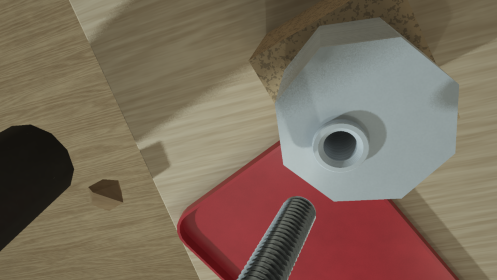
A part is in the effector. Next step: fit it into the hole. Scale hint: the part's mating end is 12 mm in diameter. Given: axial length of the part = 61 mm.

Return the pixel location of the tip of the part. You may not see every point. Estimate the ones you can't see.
(299, 210)
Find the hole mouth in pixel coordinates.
(340, 148)
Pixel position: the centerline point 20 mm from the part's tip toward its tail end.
(280, 245)
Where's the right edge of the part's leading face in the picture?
(316, 212)
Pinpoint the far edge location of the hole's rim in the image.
(340, 163)
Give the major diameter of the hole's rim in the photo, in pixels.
35
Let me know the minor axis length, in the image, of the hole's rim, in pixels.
30
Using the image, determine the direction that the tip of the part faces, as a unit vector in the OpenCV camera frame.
[0.40, -0.38, 0.83]
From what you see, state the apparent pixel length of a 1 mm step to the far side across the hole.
2.4
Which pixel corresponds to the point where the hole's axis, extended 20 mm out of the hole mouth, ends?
(343, 175)
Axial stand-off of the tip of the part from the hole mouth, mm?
24.6 mm
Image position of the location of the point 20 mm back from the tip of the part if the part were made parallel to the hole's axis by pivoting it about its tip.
(297, 249)
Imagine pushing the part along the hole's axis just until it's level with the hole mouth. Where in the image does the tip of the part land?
(302, 174)
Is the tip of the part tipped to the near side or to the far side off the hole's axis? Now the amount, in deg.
2 deg to the far side
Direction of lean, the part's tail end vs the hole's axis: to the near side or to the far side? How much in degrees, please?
2 deg to the near side
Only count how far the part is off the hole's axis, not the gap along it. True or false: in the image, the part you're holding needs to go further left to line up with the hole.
False
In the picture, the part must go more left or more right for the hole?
More right
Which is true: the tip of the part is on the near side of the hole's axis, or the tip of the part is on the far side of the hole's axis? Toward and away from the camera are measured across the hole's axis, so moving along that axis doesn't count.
far side
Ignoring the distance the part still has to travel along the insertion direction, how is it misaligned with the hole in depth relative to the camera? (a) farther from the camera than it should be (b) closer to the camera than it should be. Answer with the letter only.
a
